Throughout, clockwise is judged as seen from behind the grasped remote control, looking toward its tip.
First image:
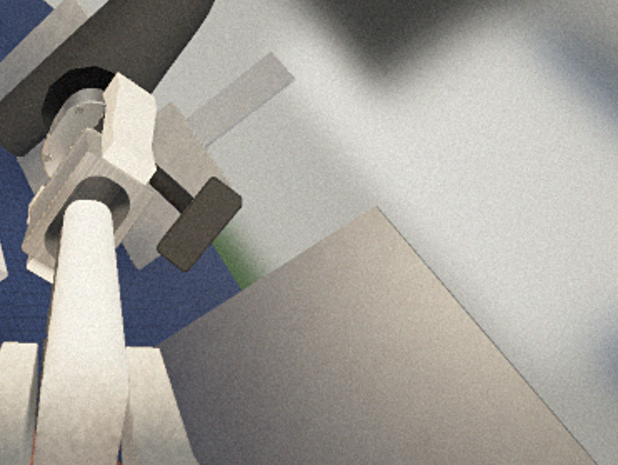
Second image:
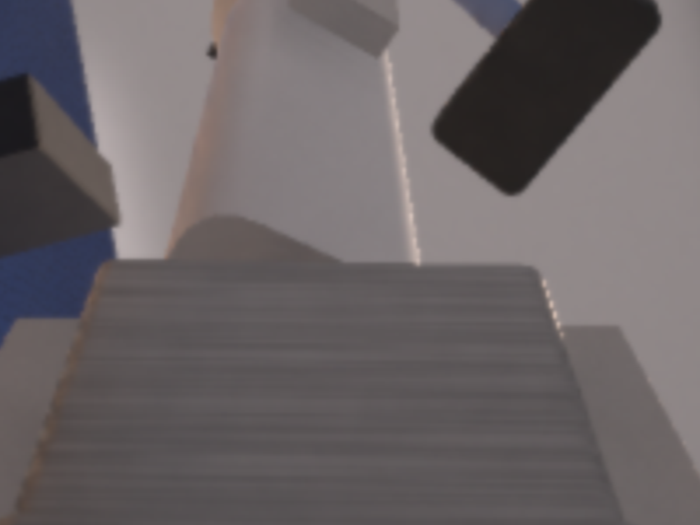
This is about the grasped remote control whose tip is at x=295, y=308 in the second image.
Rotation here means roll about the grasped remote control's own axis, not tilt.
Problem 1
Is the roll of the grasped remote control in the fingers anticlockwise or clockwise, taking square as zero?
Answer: Clockwise
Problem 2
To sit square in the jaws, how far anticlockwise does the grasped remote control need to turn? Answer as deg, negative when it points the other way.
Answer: 4.4
